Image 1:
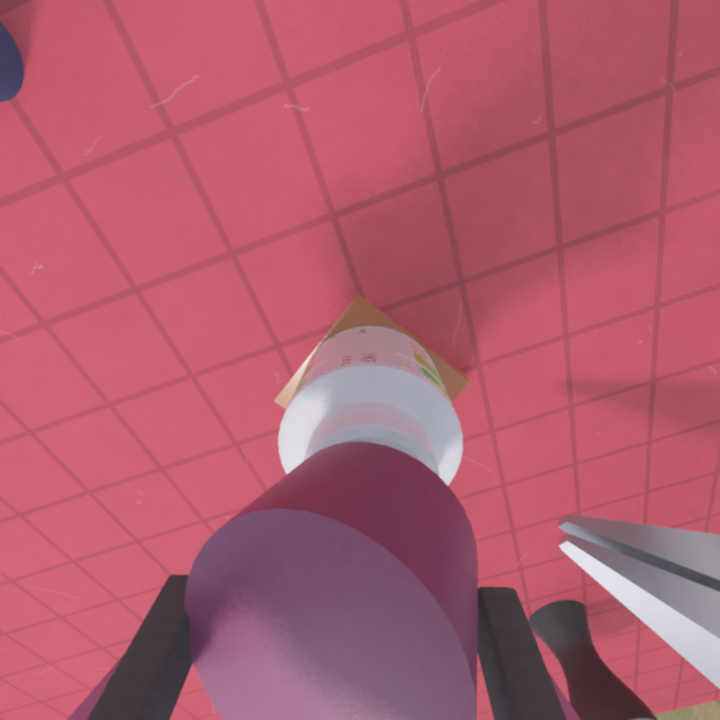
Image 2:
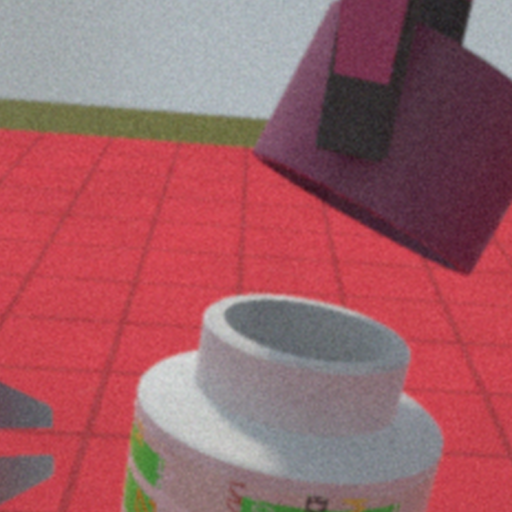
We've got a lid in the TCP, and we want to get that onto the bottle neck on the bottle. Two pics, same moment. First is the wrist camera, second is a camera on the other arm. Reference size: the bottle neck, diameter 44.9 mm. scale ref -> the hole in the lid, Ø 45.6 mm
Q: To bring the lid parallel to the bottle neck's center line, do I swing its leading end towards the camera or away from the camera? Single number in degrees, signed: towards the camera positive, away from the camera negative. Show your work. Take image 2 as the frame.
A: If it were straight, the lid would be seen about 79° from end-on
It's seen about 94° from end-on
Its back end leans 94 - 79 = 15° away from the camera, so its leading end points towards the camera
=> -15

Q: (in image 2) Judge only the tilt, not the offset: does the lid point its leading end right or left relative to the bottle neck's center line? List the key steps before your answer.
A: Leading end at [360, 216]
30 mm back along its center line: [435, 80]
If it were straight, that would be at [394, 61]
The difference has a component of 46.0 px right
At about 5.16 px/mm, that's 46.0 / 5.16 = 8.9 mm
Its back end leans asin(8.9 / 30) = 17° that way, so its leading end points left
=> Left

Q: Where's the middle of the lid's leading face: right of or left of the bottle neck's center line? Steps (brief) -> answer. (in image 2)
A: Leading end at [360, 216], bottle neck at [309, 328]
Gap along the axis ≈ 25.9 mm
Pushed straight on, it lands at [335, 336]
Its miss has a component of 26.9 px right
Scale that way ≈ 4.7 px/mm
Offset = 26.9 / 4.7 = 5.7 mm
=> Right

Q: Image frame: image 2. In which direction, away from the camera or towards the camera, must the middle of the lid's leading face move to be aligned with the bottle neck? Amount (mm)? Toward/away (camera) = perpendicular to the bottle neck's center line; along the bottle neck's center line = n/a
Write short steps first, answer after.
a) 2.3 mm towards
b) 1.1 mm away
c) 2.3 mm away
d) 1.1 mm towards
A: Image 2: leading end at [360, 216], bottle neck at [309, 328]
Image 1: leading end at [369, 541], bottle neck at [369, 485]
Let g be the gap along the axis, d the offset away from image 2's camera, and s the offset to the right in image 2
s ≈ 5.7 mm
In image 2 it looks 24.3 mm out along the axis: 0.95 g + 0.31 d = 24.3
In image 1 it looks 0.0 mm across the axis (right is positive): -0.98 d - 0.19 s = 0.0
Solving: g = 25.9 mm, d = -1.1 mm
=> b
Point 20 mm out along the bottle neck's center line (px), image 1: [369, 538]
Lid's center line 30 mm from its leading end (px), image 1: [314, 650]
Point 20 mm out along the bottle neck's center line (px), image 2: [327, 237]
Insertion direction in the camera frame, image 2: [-0.19, 0.90, 0.39]
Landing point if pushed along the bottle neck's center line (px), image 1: [369, 470]

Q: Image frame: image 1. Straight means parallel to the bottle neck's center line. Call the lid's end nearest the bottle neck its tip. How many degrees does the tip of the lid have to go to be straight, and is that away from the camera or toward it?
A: 15°, toward the camera
